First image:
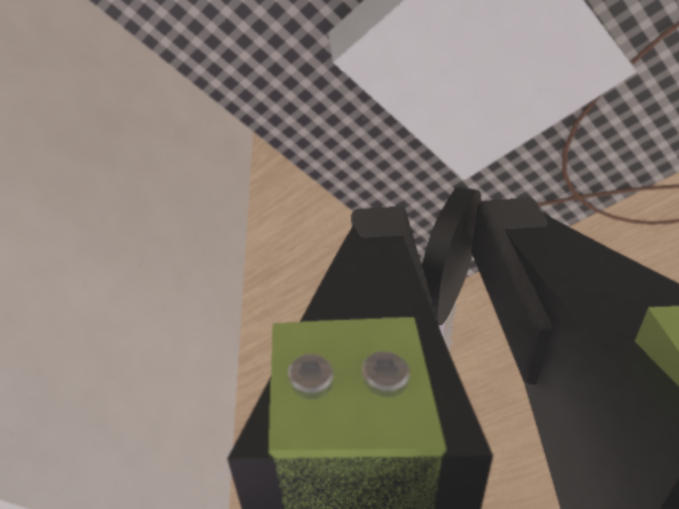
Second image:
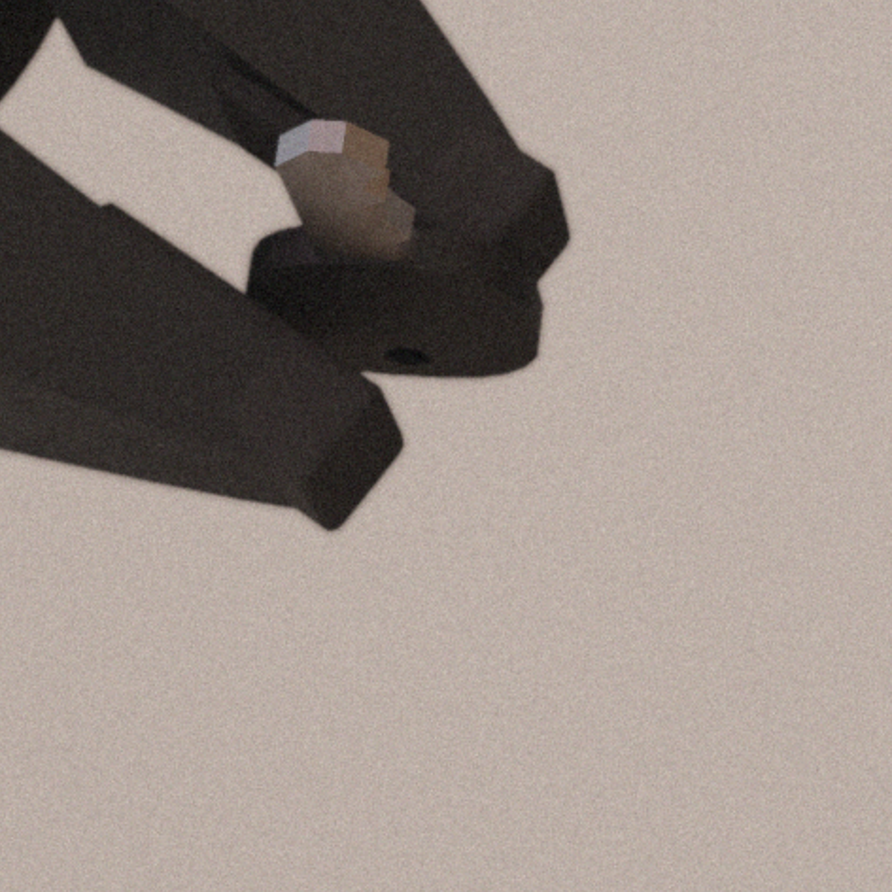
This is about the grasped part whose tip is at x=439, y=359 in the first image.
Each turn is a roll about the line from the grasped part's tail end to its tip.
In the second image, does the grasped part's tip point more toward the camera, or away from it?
toward
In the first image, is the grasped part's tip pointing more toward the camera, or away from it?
away
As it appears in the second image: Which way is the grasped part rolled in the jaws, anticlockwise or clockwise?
anticlockwise
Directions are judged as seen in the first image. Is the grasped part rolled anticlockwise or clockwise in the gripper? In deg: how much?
clockwise, 31 degrees
